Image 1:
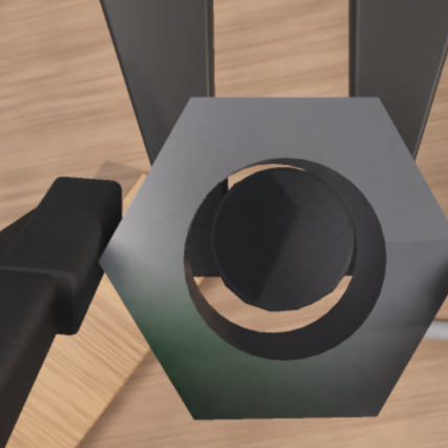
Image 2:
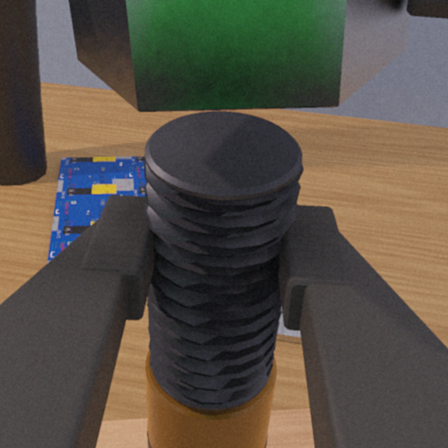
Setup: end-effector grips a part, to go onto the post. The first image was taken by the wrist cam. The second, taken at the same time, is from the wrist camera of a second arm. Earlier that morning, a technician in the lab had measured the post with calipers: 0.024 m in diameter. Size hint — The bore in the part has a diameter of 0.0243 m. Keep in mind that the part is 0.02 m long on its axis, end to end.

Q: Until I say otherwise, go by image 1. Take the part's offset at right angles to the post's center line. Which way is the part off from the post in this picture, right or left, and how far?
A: Left, 1.3 mm

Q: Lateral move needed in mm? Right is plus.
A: 1.3 mm

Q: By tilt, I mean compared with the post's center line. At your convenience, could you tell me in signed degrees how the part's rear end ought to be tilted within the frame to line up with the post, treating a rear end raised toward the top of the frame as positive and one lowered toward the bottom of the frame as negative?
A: +6°

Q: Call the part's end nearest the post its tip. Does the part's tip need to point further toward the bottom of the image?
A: Yes

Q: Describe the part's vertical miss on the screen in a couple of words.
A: Too far down

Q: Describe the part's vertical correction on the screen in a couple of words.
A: Move it up

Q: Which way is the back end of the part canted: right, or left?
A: It's canted right.

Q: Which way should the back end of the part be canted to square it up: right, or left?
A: It should be canted left.

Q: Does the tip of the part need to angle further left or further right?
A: Further right
